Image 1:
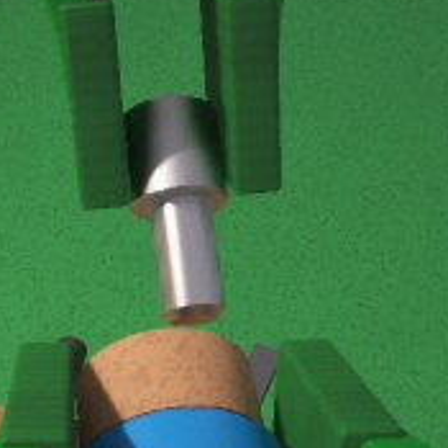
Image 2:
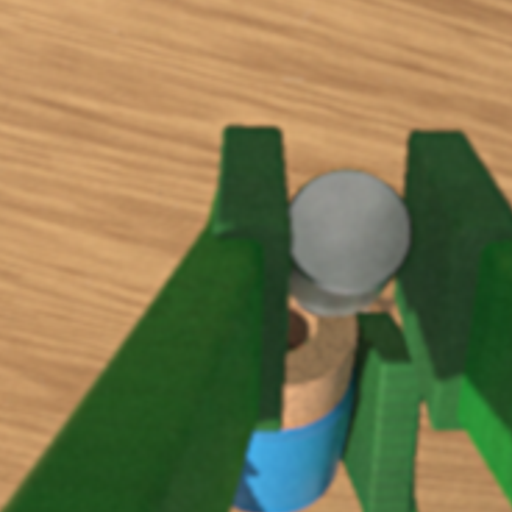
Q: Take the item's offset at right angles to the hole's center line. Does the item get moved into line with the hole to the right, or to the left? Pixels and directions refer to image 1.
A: left
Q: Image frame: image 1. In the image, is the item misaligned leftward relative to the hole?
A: No
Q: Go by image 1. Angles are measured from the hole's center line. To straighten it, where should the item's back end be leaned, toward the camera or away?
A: It should be leaned away from the camera.
